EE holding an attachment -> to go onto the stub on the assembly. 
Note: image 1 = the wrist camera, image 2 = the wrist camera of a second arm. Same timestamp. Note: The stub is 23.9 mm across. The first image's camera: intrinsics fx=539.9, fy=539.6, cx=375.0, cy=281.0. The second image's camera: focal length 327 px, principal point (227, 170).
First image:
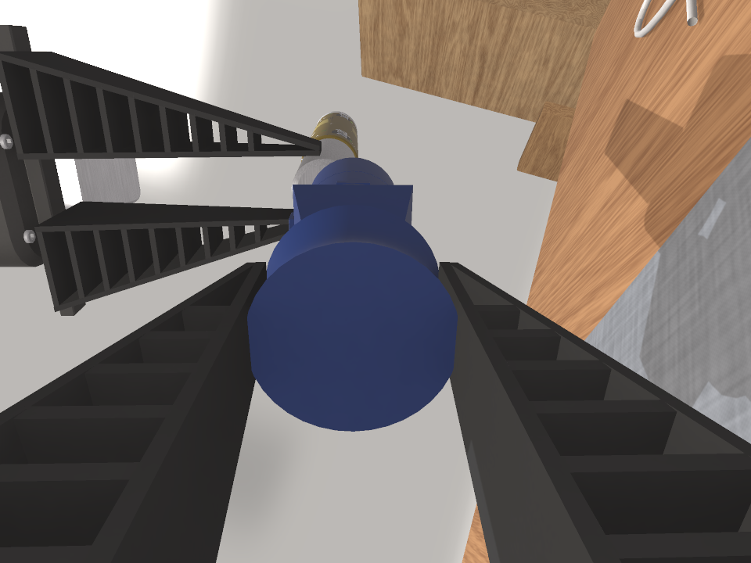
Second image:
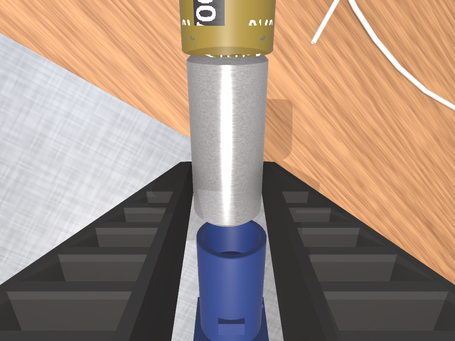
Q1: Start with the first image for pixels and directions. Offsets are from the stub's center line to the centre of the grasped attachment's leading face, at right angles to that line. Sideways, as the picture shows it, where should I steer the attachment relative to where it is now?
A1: Further left
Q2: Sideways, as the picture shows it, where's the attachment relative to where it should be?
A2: Too far right
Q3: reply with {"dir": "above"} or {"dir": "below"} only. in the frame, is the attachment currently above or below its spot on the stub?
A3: {"dir": "above"}
